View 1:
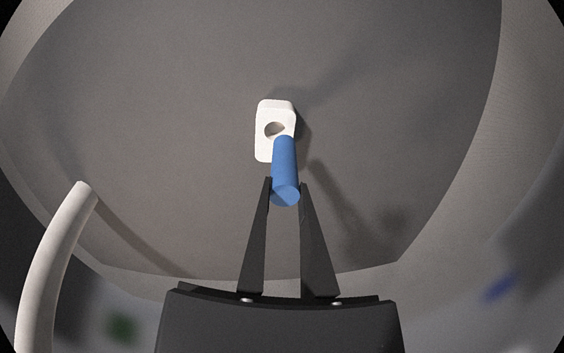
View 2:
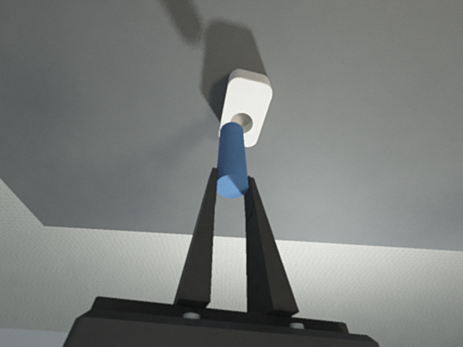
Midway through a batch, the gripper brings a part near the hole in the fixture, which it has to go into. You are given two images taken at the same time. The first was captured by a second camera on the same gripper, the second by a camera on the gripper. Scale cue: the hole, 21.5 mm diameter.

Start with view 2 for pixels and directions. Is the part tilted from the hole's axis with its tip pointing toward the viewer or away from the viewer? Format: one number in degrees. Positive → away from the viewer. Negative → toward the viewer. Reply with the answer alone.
-1
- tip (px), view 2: (231, 132)
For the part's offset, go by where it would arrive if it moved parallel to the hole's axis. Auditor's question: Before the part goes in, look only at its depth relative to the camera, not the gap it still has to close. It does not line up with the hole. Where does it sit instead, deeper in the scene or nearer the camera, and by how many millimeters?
Nearer the camera, 2.2 mm
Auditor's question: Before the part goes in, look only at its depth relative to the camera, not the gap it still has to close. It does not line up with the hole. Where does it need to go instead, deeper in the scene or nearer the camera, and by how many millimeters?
Deeper in the scene, 2.2 mm
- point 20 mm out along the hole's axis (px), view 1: (275, 141)
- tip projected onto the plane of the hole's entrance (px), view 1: (283, 132)
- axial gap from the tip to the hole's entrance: 22.0 mm
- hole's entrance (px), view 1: (274, 131)
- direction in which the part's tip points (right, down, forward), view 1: [0.00, -0.66, 0.75]
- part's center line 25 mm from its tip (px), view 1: (284, 160)
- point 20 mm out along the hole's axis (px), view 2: (241, 134)
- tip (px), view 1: (284, 144)
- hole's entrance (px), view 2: (241, 123)
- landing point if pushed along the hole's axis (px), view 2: (232, 120)
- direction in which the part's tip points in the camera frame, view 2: [0.00, -0.66, 0.75]
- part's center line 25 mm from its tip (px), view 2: (231, 149)
